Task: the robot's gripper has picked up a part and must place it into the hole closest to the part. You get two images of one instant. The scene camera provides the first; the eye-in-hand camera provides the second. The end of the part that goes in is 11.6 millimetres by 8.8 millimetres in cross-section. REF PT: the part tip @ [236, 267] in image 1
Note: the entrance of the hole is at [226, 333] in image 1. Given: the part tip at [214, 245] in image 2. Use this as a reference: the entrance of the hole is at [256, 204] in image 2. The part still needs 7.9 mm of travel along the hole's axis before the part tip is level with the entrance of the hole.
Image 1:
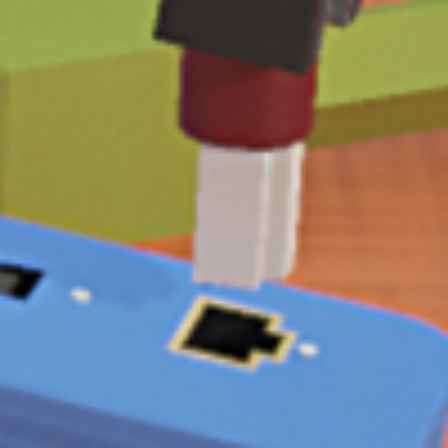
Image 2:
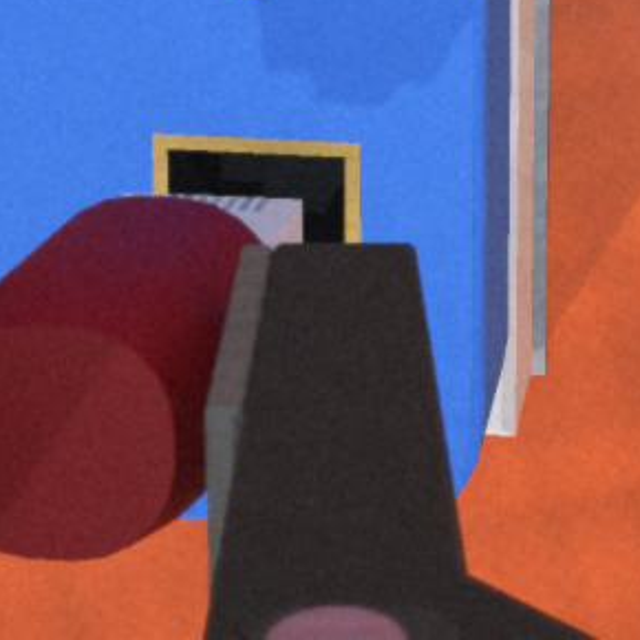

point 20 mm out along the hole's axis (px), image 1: [257, 156]
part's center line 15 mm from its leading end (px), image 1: [245, 128]
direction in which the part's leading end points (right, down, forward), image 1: [-0.04, 0.87, 0.50]
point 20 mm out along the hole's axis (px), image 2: [180, 319]
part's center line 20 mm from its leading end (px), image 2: [139, 335]
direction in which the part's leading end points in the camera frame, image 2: [0.11, -0.06, 0.99]
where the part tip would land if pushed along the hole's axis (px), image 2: [242, 203]
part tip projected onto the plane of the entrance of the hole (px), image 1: [224, 336]
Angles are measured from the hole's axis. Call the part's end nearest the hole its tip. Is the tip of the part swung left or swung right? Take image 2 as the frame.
It's swung left.
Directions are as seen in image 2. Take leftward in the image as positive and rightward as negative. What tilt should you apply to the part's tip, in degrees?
-2°
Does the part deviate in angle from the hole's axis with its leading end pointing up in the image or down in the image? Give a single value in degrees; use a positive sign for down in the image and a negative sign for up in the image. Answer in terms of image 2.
6
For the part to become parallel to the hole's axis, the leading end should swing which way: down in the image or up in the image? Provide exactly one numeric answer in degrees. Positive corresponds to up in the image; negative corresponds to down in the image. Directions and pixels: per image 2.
6
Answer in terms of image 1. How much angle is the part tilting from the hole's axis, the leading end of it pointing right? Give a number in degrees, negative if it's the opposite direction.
6
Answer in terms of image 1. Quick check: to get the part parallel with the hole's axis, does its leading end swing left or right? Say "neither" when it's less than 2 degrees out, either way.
left
